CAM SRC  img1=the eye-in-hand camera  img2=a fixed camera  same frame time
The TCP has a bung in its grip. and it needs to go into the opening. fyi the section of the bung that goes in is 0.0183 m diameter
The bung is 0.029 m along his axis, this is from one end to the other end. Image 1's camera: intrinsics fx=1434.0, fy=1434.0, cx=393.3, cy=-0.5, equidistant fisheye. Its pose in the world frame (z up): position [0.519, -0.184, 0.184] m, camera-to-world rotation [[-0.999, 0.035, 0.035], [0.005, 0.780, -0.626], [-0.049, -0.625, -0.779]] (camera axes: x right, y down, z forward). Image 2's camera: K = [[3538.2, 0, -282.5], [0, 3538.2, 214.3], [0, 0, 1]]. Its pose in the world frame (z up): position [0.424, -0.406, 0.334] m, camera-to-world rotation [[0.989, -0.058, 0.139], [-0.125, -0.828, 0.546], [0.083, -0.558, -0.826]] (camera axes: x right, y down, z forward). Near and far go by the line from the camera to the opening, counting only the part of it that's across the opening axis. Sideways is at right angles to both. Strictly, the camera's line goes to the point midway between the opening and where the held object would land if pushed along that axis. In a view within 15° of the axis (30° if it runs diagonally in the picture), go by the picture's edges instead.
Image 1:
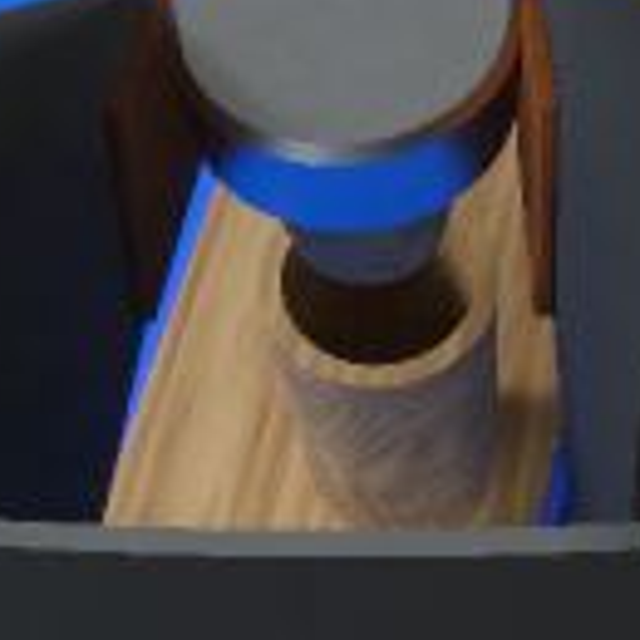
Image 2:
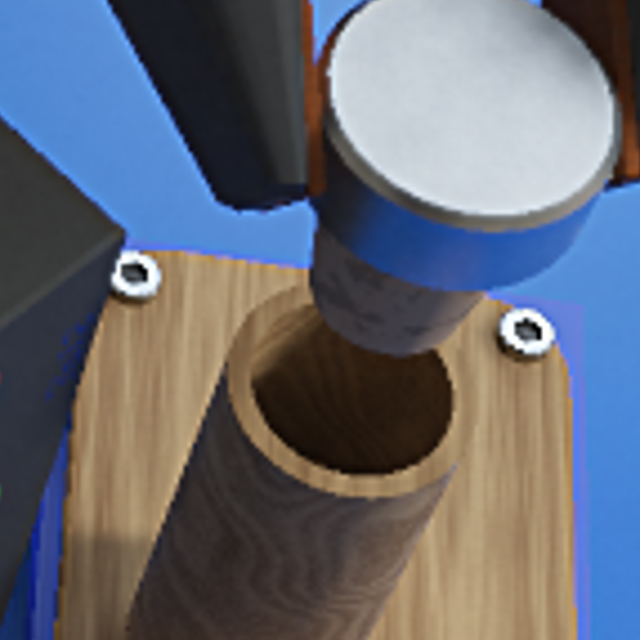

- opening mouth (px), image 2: (352, 387)
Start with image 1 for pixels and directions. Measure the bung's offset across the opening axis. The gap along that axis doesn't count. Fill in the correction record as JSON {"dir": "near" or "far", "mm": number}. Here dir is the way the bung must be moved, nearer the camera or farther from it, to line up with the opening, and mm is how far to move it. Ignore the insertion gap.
{"dir": "far", "mm": 1.4}
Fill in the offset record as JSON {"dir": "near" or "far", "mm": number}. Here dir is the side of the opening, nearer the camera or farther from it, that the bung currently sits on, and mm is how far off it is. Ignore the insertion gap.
{"dir": "near", "mm": 1.4}
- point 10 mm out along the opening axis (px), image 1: (371, 225)
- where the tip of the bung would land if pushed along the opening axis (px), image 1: (377, 289)
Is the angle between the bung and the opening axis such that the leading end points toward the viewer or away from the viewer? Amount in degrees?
0.0°
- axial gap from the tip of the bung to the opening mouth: 14.7 mm
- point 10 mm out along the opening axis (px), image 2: (377, 329)
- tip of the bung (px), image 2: (387, 287)
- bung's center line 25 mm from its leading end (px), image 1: (346, 40)
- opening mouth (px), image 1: (378, 276)
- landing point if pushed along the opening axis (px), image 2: (348, 373)
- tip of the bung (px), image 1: (368, 213)
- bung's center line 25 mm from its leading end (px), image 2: (458, 125)
